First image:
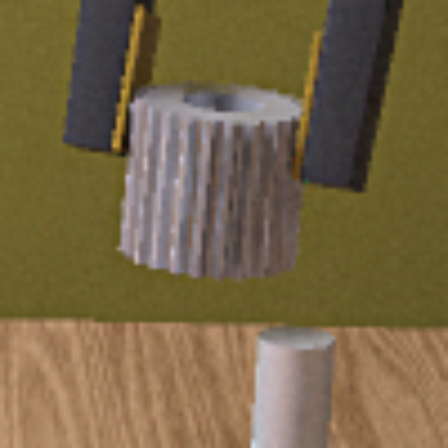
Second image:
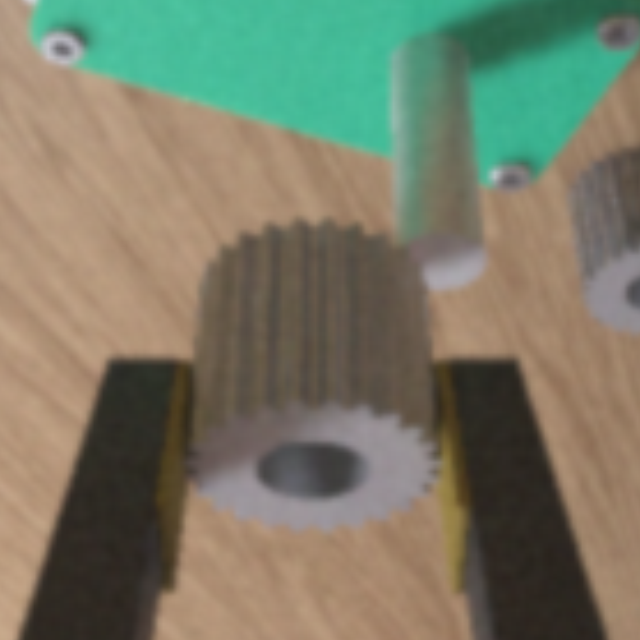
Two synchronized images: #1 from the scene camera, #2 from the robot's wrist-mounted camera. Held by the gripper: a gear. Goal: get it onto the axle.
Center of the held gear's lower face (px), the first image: (207, 254)
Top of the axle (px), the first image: (296, 337)
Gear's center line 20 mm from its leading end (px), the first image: (220, 122)
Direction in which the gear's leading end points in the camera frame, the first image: [-0.09, 1.00, 0.03]
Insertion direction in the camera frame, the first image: [-0.06, 1.00, 0.03]
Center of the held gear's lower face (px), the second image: (313, 290)
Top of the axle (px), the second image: (440, 261)
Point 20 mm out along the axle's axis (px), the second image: (447, 401)
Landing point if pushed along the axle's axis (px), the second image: (315, 230)
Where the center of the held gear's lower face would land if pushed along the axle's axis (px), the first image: (204, 314)
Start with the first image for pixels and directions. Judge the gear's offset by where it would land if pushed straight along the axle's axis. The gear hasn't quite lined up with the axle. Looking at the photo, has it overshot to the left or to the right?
It has overshot to the left.
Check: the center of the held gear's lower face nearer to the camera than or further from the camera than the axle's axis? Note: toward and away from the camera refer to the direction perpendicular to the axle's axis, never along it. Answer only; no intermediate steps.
Further
